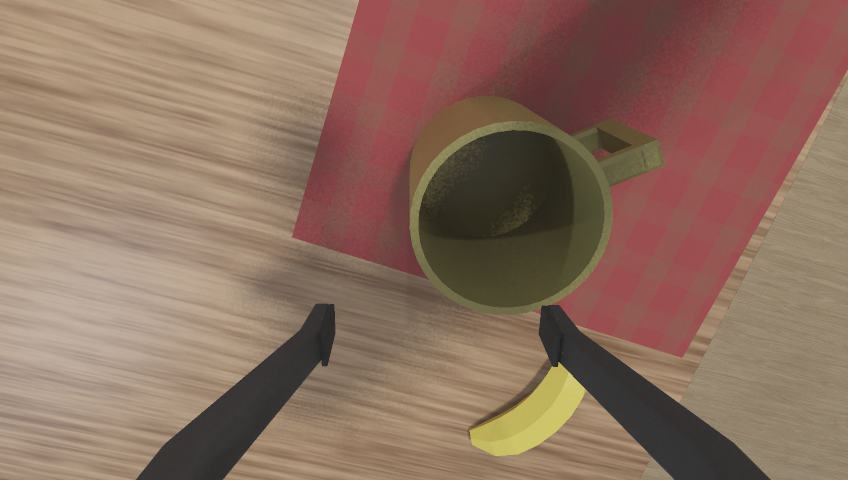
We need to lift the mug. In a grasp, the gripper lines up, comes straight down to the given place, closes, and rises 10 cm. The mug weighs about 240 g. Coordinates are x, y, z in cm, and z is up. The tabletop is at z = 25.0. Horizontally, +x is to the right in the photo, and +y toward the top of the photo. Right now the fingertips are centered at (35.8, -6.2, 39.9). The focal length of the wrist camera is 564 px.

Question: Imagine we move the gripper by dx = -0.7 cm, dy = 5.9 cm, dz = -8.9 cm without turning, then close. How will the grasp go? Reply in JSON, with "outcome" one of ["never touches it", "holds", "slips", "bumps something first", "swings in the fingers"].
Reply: {"outcome": "bumps something first"}

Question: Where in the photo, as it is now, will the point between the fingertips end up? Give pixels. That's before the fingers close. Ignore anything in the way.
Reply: (413, 100)

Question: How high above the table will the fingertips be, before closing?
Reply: 6.0 cm
